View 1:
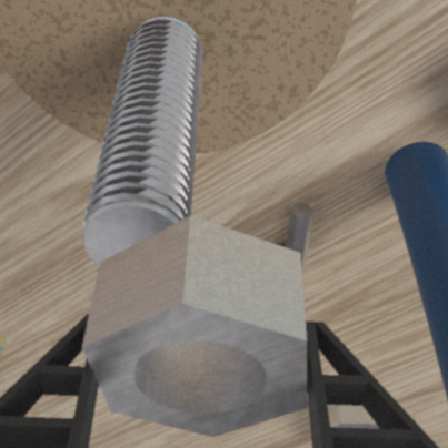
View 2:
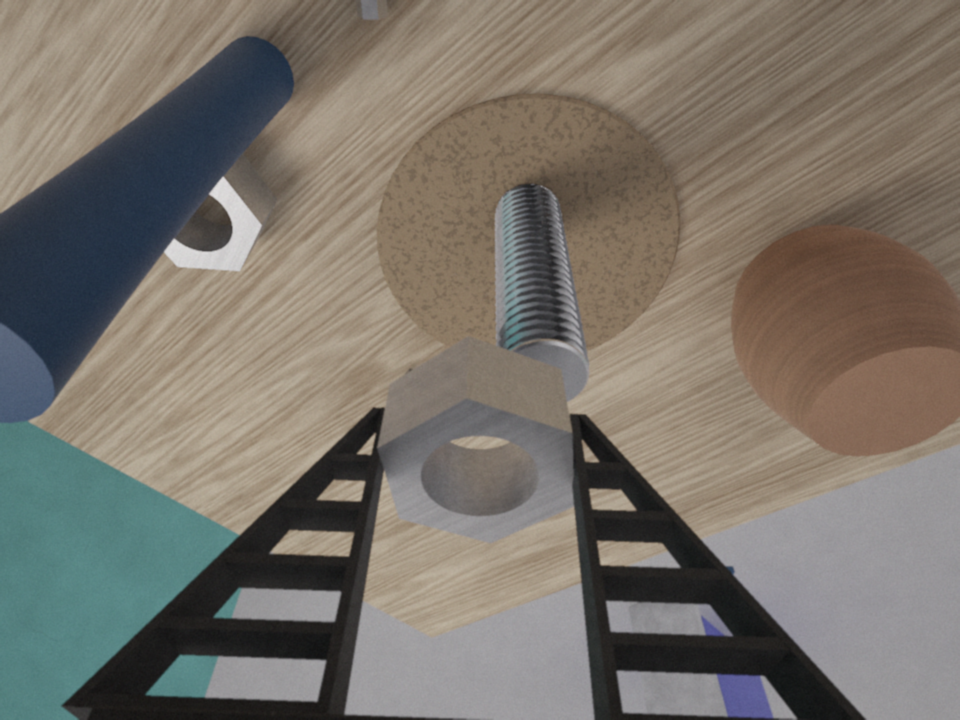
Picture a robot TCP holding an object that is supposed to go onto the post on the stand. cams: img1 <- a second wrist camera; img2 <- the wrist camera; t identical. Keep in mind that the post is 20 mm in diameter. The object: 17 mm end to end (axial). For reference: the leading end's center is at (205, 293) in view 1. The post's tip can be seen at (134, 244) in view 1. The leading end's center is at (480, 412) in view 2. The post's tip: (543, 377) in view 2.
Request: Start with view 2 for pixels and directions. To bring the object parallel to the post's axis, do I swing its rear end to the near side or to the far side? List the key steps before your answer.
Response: If it were straight, the object would be seen about 46° from end-on
It's seen about 42° from end-on
Its rear end leans 46 - 42 = 4° to the near side, so its leading end points to the far side
Answer: Far side

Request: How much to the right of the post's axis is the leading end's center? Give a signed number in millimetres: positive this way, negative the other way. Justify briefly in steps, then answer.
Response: Leading end at (480, 412), post at (543, 377)
Gap along the axis ≈ 10.9 mm
Pushed straight on, it lands at (481, 374)
Its miss has a component of 62.2 px left
Scale that way ≈ 4.78 px/mm
Offset = 62.2 / 4.78 = 13.0 mm
Answer: -13.0

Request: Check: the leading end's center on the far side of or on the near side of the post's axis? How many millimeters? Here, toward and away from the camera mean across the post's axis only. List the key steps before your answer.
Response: View 2: leading end at (480, 412), post at (543, 377)
View 1: leading end at (205, 293), post at (134, 244)
Let g be the gap along the axis, d the offset away from view 2's camera, and s the offset to the right in view 2
s ≈ -13.0 mm
In view 2 it looks 5.5 mm out along the axis: 0.68 g + 0.73 d + 0.06 s = 5.5
In view 1 it looks 6.2 mm out along the axis: 0.69 g - 0.7 d + 0.18 s = 6.2
Solving: g = 10.9 mm, d = -1.5 mm
Answer: Near side, 1.5 mm

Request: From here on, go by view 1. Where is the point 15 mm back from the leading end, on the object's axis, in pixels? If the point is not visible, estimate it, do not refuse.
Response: (200, 368)

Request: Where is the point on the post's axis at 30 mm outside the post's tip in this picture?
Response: (112, 382)

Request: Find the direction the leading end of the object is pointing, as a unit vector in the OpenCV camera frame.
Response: [0.05, -0.74, 0.67]

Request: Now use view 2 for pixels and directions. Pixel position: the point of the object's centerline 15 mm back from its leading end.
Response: (480, 469)

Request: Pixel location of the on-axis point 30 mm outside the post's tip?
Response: (554, 496)

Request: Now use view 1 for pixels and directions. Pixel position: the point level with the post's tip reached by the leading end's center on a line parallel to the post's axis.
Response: (207, 249)
